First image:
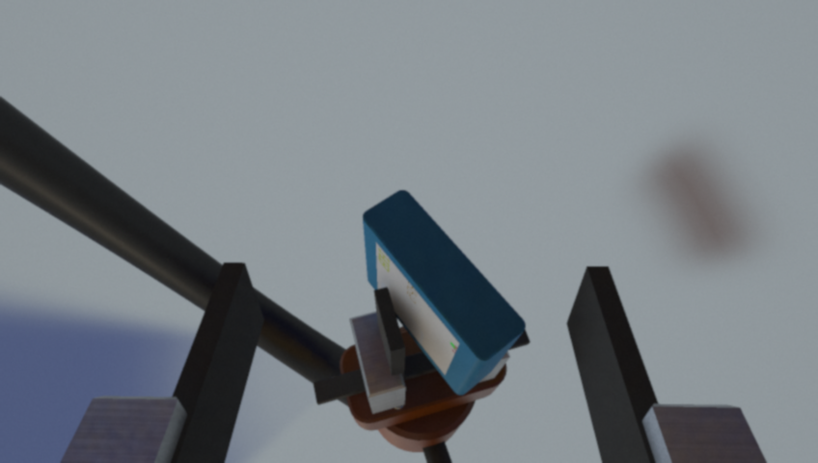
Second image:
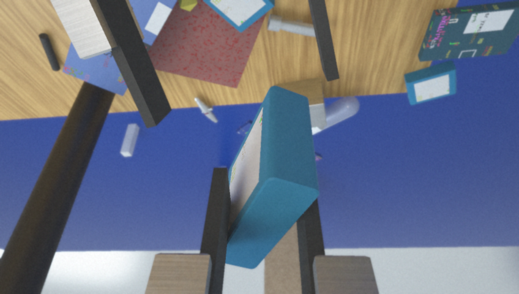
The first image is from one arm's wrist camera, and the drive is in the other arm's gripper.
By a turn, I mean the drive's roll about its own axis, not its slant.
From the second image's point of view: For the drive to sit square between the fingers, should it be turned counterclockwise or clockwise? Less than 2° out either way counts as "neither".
counterclockwise
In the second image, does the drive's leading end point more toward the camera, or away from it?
away
